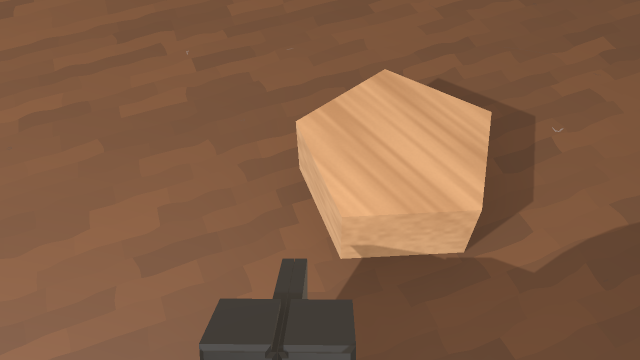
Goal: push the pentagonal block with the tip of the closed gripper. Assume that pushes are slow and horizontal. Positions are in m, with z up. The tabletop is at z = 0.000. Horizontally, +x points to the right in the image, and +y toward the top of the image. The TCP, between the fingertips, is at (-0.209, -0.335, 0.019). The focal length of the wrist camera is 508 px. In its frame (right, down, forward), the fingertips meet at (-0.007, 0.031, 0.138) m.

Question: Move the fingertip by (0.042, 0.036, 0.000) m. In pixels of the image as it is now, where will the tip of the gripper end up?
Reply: (433, 185)

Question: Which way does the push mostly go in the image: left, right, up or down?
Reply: right

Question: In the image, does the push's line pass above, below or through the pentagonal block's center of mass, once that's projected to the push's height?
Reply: Below it

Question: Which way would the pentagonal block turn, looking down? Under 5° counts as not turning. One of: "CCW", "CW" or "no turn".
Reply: CCW
